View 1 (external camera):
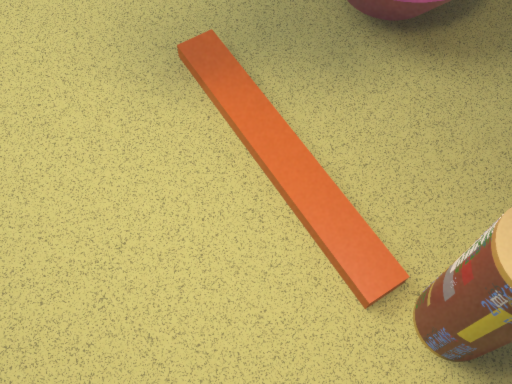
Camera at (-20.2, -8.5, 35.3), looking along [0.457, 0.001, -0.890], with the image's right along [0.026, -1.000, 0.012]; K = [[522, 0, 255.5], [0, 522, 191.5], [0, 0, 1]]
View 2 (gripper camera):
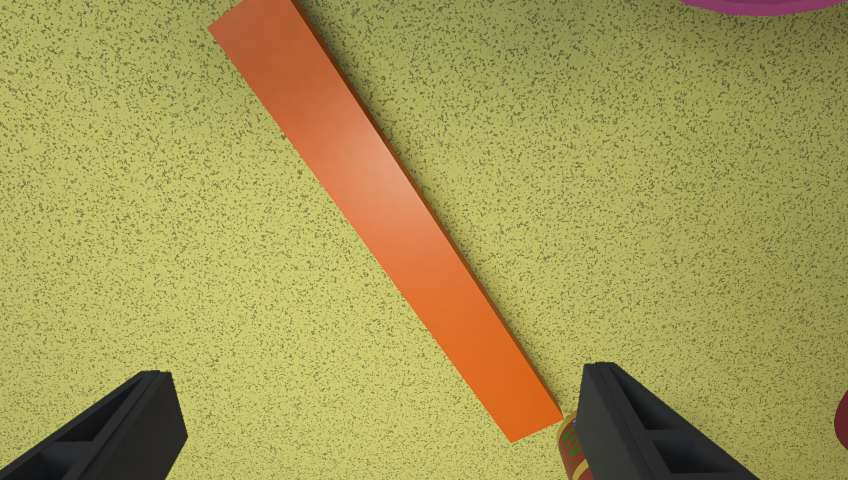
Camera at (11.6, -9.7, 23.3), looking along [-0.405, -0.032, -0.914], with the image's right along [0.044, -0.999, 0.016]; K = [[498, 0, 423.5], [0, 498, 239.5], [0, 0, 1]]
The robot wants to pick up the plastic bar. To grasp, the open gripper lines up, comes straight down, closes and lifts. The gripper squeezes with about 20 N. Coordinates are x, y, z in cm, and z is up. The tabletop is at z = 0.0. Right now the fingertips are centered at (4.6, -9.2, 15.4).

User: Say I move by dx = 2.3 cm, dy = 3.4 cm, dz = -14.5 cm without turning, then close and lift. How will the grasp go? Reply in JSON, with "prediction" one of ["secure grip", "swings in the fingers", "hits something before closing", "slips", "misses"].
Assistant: {"prediction": "swings in the fingers"}

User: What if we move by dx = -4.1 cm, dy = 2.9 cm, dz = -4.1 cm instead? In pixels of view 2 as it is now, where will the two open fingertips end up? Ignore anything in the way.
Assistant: (162, 410) and (422, 404)

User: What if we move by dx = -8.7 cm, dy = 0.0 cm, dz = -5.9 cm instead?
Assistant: (283, 472) and (493, 468)

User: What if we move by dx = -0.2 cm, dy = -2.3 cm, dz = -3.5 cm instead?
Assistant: (324, 318) and (622, 312)
